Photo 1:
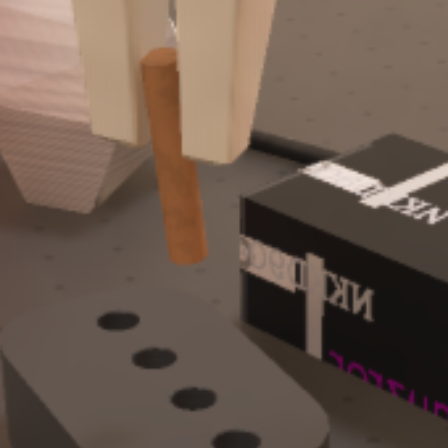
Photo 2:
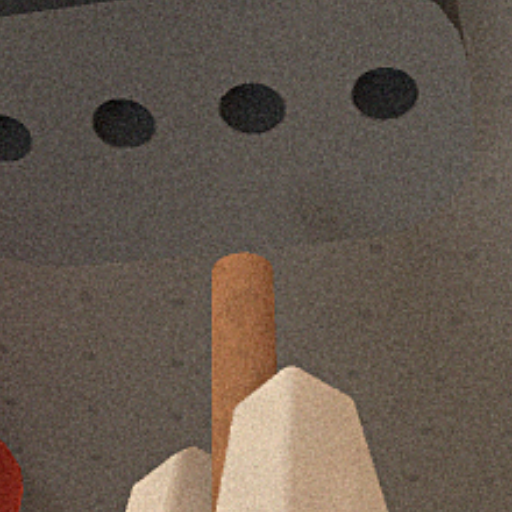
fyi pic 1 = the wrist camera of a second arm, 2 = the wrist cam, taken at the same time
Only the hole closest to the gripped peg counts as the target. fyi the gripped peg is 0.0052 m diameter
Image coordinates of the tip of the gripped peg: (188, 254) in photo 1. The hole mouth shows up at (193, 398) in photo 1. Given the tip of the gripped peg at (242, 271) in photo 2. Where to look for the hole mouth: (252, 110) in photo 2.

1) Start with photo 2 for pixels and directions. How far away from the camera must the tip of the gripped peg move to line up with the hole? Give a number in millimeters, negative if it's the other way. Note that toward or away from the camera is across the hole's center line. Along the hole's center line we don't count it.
-0.1
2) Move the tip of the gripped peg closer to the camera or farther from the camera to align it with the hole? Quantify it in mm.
closer, 0.1 mm
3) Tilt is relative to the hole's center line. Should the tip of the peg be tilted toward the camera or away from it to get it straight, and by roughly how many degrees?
Away from the camera, 6°
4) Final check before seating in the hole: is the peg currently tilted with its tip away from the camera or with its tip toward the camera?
It is tilted with its tip 6° toward the camera.
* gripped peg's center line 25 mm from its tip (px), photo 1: (164, 85)
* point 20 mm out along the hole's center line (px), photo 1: (189, 270)
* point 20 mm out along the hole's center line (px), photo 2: (243, 251)
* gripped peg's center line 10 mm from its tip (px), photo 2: (244, 369)
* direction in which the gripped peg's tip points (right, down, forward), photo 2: [-0.01, -0.73, 0.68]
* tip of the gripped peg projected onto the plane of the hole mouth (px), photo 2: (252, 110)
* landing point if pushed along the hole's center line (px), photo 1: (193, 398)
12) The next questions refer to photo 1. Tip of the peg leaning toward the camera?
No
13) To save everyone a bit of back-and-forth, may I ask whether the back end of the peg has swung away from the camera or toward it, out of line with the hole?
Toward
